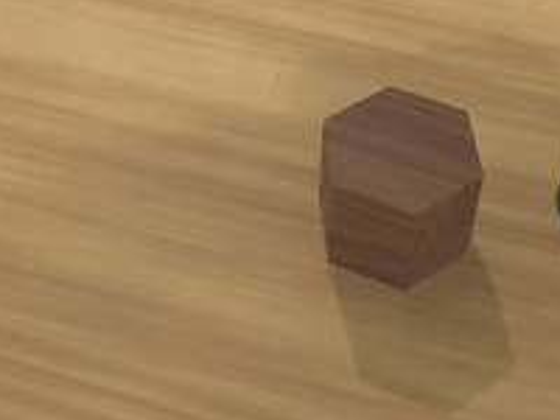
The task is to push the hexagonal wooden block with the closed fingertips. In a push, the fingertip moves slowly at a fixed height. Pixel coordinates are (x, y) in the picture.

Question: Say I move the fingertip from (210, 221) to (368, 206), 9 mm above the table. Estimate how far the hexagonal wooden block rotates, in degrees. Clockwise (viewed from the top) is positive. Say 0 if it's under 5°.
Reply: 0

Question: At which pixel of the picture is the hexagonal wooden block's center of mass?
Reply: (396, 187)
